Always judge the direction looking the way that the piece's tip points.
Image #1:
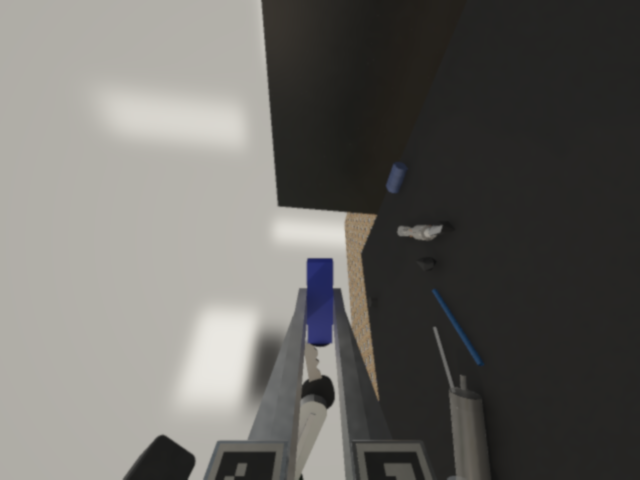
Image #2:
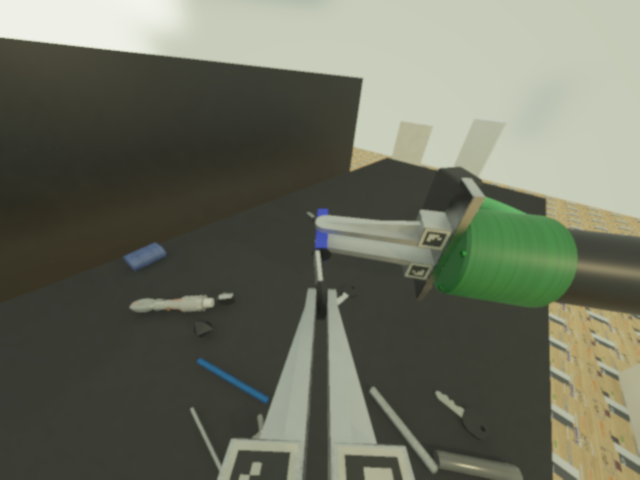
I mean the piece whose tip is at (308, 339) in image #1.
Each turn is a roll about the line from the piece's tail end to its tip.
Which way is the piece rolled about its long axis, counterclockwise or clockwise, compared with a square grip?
clockwise
